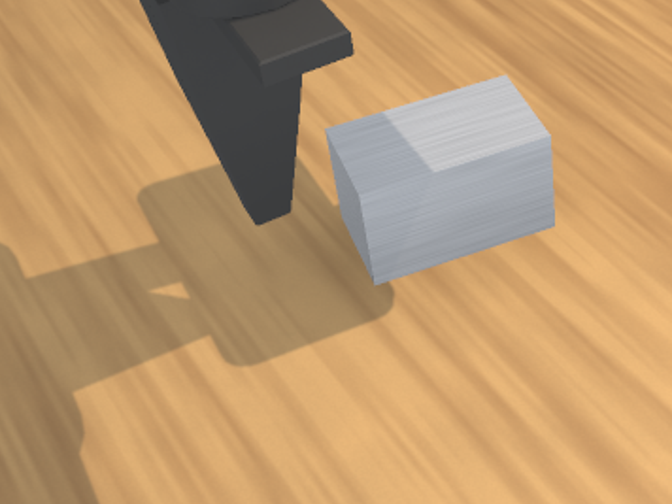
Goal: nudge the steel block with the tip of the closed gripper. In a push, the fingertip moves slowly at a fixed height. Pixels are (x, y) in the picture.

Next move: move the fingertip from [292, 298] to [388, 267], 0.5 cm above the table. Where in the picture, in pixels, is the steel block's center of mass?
[441, 178]

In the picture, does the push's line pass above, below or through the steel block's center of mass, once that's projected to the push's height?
Below it

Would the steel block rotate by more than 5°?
Yes.
